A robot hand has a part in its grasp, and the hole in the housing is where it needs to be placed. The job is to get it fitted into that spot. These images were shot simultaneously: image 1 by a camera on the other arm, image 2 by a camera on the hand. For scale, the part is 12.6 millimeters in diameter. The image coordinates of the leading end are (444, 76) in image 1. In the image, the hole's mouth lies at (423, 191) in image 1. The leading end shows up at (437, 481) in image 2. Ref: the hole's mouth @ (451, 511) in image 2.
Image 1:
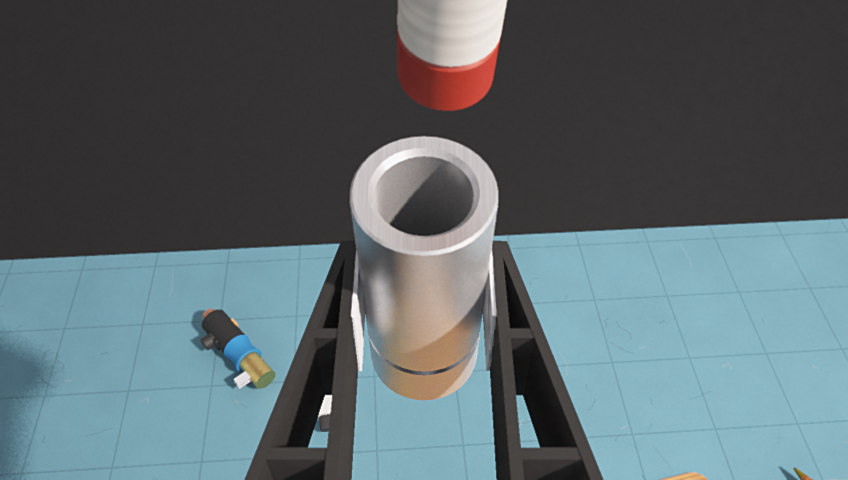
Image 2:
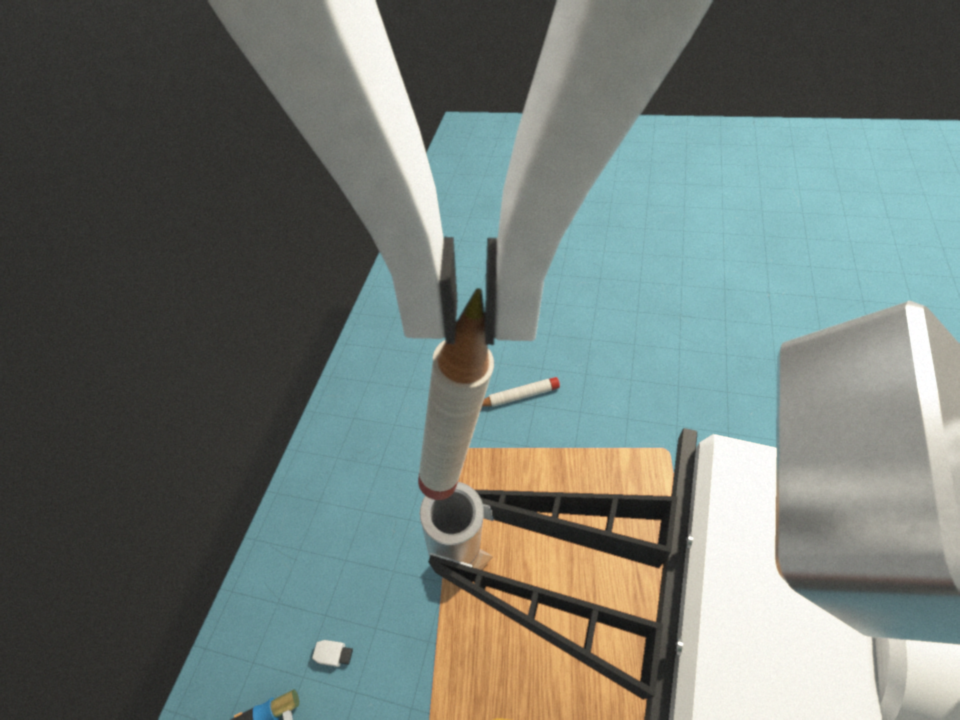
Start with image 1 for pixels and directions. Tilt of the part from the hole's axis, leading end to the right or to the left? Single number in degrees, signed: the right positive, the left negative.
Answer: -2.1

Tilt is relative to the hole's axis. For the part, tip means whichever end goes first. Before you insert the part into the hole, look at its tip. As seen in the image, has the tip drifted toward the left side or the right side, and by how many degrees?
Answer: The left side, 2.1 degrees

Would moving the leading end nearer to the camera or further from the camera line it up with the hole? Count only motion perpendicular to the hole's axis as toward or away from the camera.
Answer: nearer

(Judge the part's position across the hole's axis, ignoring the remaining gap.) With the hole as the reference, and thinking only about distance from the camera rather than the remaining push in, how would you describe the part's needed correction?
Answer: Closer to the camera

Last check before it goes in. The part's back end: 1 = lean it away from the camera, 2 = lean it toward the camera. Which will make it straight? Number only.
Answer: 1

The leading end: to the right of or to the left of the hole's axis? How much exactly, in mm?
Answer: right, 2.7 mm

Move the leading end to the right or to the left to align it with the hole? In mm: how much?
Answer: left, 2.7 mm
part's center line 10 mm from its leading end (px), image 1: (449, 23)
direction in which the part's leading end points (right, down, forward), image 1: [-0.03, 0.46, 0.89]
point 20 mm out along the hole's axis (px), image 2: (450, 492)
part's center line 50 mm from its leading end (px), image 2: (452, 411)
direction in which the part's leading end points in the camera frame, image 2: [-0.14, 0.53, 0.84]
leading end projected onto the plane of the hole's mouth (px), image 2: (439, 499)
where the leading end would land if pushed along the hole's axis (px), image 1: (442, 162)
